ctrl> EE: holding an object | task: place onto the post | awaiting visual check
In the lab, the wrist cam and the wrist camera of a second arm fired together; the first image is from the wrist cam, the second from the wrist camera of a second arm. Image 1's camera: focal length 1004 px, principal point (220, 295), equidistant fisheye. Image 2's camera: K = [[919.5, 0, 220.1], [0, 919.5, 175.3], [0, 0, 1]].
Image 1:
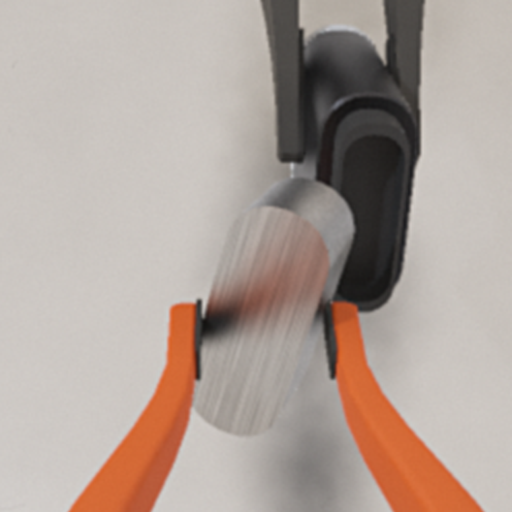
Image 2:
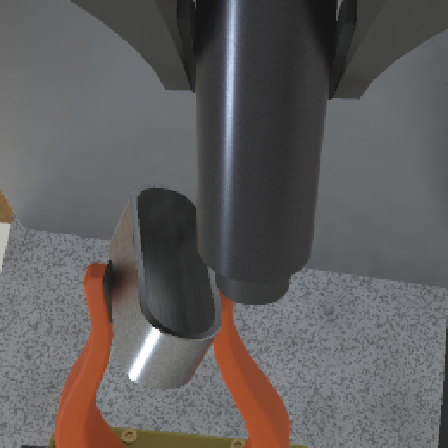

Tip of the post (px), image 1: (368, 221)
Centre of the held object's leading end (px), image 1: (283, 290)
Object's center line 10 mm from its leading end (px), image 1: (265, 312)
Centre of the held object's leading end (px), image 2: (174, 255)
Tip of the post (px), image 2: (255, 226)
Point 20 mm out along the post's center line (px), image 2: (252, 296)
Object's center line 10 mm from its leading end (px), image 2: (159, 285)
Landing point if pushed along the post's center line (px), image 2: (172, 196)
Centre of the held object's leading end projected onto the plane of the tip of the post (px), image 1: (279, 252)

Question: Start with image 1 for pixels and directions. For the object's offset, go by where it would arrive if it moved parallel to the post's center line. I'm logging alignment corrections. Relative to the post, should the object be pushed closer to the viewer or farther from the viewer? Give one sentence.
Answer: It should be pushed closer to the viewer.

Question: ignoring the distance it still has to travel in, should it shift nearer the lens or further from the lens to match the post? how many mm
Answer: nearer the lens, 3 mm

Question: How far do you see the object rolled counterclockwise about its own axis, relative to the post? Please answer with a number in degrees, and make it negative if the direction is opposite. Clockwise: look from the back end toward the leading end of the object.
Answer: -12

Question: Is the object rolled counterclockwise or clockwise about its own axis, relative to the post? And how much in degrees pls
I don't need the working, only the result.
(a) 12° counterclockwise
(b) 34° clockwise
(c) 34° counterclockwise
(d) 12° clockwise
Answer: d

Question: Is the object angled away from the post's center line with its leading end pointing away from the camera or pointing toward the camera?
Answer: Away

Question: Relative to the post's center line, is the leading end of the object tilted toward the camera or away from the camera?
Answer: Away

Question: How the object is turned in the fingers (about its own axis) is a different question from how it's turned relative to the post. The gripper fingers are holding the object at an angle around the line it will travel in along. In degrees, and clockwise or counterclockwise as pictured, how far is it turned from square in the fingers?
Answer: 15 degrees, clockwise

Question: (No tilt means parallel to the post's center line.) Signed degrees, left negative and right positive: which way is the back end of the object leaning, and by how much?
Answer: -19°

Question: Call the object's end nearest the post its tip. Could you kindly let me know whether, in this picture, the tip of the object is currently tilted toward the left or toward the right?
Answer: The tip is tilted toward the right.

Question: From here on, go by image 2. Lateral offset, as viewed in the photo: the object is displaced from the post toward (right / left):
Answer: Left

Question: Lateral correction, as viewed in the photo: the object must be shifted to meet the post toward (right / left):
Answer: Right

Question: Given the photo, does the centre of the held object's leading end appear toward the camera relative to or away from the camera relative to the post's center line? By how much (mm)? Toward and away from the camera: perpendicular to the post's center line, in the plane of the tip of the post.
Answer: 9 mm away

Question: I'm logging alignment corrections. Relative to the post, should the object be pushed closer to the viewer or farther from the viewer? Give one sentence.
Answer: It should be pushed closer to the viewer.
